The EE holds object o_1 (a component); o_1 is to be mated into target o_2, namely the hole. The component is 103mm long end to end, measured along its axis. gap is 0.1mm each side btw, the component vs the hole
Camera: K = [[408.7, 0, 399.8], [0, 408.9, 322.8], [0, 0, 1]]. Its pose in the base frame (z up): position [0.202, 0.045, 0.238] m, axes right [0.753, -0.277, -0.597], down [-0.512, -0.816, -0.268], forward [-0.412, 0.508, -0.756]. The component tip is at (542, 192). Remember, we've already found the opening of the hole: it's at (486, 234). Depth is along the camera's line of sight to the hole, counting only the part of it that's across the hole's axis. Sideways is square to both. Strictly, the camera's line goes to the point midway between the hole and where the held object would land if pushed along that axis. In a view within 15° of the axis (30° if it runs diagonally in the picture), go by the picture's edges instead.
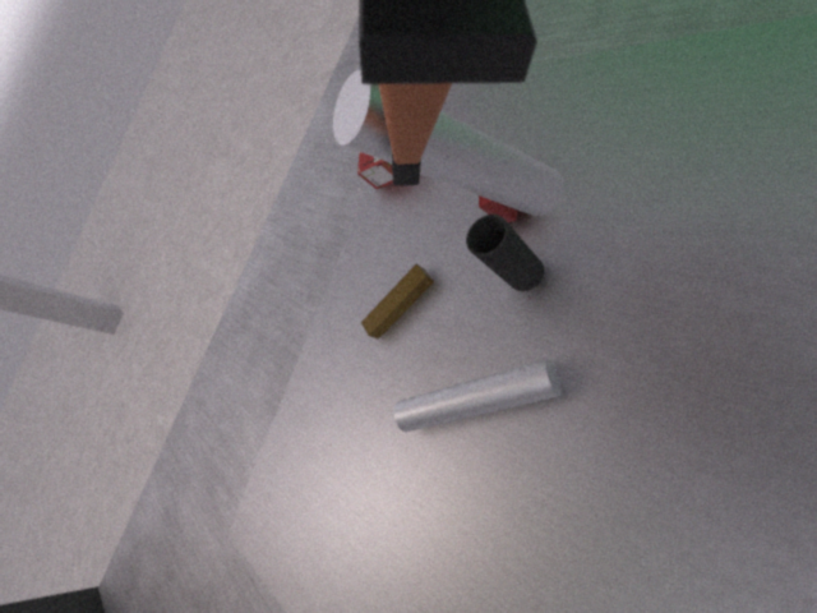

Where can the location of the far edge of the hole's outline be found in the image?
(477, 222)
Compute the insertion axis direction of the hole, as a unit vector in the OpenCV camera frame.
[0.60, 0.27, 0.76]
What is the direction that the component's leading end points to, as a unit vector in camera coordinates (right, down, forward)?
[0.78, 0.05, 0.62]
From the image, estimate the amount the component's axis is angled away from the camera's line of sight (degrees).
38°
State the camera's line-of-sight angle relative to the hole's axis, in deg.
38°
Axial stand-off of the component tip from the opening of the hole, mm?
15.8 mm
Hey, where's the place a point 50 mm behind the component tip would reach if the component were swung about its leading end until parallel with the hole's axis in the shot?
(497, 122)
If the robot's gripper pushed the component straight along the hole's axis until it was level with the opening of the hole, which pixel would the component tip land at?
(553, 209)
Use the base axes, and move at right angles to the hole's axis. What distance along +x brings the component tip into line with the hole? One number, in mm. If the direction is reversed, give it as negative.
-34.0
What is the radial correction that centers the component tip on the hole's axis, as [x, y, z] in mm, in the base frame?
[-34.0, 11.1, 0.0]
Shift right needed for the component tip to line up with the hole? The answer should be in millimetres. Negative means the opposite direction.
-32.5
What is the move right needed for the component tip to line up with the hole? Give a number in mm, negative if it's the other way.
-32.5
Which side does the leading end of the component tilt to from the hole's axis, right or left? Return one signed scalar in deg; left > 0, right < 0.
-18
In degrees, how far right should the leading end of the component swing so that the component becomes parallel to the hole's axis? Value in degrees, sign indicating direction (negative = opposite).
-18
